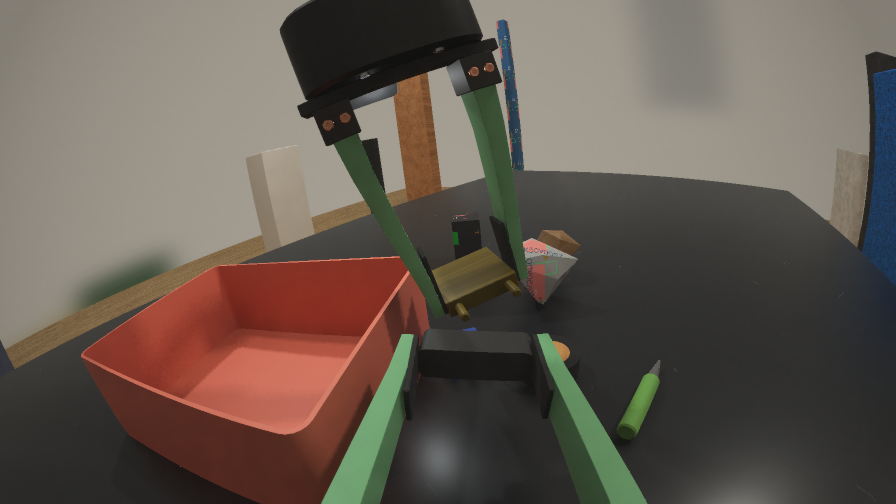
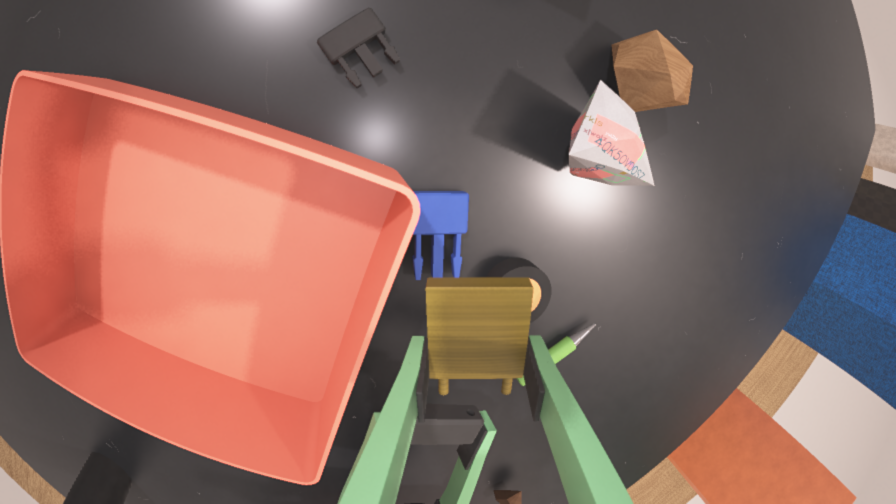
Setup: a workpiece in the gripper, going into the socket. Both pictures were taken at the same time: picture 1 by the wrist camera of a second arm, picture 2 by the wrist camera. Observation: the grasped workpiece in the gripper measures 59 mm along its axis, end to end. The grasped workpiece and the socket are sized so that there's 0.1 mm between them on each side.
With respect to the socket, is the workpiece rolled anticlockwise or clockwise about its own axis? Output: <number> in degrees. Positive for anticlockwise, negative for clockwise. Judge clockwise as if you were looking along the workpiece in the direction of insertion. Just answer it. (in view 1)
-19

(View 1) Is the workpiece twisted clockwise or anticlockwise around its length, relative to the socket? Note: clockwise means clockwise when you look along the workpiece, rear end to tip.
clockwise

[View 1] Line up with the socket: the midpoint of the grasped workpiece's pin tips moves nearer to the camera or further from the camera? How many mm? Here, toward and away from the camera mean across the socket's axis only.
7.5 mm further

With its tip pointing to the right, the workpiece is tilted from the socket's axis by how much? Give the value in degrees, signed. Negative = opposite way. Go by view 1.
+20

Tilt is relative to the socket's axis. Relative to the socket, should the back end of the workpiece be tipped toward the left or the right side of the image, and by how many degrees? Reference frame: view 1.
Toward the right side, 20 degrees

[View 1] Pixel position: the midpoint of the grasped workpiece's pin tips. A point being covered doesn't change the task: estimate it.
[492, 305]

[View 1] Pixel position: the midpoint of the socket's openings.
[480, 341]

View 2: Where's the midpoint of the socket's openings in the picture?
[445, 412]

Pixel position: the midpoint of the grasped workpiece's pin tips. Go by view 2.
[474, 392]

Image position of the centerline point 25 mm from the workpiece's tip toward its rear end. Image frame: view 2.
[476, 351]

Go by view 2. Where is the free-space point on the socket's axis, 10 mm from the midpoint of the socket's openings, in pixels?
[452, 398]

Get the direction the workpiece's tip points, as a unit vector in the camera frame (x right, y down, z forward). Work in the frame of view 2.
[0.02, 0.93, 0.37]

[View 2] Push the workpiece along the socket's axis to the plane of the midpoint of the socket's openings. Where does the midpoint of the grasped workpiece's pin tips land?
[459, 422]

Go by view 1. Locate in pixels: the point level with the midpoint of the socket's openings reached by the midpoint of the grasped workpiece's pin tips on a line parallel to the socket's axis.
[492, 328]
